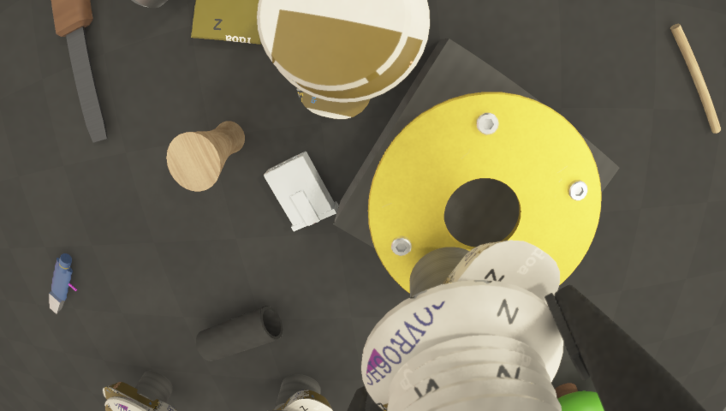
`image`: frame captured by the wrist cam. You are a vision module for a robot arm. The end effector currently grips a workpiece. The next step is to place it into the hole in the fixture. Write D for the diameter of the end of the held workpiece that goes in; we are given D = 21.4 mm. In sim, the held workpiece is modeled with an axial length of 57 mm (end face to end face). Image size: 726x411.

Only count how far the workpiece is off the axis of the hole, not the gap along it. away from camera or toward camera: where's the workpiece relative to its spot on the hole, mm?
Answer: away from camera, 13.7 mm
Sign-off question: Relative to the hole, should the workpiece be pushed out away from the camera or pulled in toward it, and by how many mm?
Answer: In toward the camera, 13.7 mm
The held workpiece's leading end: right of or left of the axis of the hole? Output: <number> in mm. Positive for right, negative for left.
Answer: -13.3
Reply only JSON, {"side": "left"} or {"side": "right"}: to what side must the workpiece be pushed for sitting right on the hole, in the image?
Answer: {"side": "right"}
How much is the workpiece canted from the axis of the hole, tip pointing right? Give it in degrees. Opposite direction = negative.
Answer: -3
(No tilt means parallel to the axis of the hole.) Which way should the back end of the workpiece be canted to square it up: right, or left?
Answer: It should be canted left.
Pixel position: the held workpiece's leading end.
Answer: (447, 279)
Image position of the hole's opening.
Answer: (483, 215)
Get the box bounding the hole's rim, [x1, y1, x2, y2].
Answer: [444, 178, 521, 250]
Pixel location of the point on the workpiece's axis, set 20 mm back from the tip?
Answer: (456, 324)
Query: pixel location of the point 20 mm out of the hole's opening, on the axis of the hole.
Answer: (496, 250)
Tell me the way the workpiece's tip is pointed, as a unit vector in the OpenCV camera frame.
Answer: [0.08, -0.38, 0.92]
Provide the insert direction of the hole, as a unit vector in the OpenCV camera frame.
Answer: [0.13, -0.38, 0.92]
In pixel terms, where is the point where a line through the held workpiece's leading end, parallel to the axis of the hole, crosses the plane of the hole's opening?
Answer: (446, 268)
